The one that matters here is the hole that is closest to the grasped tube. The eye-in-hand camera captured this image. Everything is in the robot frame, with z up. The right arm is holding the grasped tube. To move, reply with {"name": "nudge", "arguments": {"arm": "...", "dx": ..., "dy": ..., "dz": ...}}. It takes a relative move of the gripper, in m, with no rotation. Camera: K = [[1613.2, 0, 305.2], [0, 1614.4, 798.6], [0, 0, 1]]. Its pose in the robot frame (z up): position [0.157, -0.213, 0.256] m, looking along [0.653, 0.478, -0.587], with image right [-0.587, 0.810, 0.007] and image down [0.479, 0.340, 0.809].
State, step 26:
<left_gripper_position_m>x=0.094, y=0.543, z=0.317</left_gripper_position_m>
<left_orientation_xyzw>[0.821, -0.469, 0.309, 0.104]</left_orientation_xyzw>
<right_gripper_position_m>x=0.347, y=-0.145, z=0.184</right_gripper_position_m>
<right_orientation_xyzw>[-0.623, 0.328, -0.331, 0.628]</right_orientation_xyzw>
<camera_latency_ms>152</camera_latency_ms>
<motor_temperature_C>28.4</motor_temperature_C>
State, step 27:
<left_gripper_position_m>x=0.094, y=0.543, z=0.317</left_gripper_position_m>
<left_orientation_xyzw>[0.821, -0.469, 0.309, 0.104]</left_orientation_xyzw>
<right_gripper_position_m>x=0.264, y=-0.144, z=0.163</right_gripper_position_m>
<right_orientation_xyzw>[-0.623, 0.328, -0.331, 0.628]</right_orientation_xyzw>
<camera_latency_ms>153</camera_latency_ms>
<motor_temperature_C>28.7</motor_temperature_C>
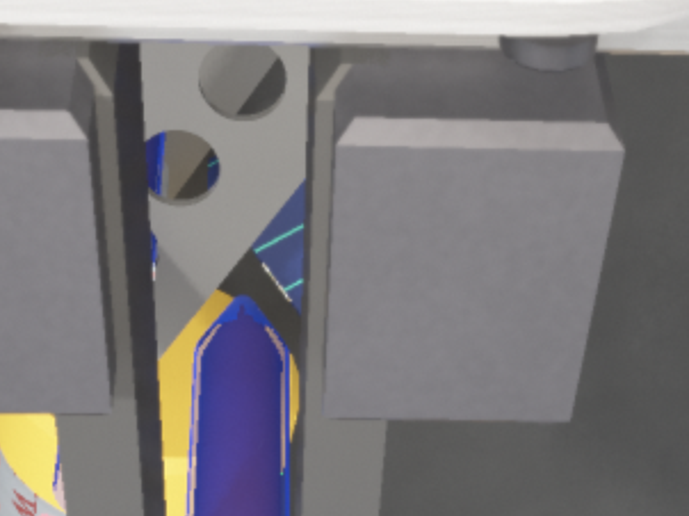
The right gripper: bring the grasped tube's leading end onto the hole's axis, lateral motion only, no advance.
{"name": "nudge", "arguments": {"arm": "right", "dx": 0.000, "dy": -0.001, "dz": 0.000}}
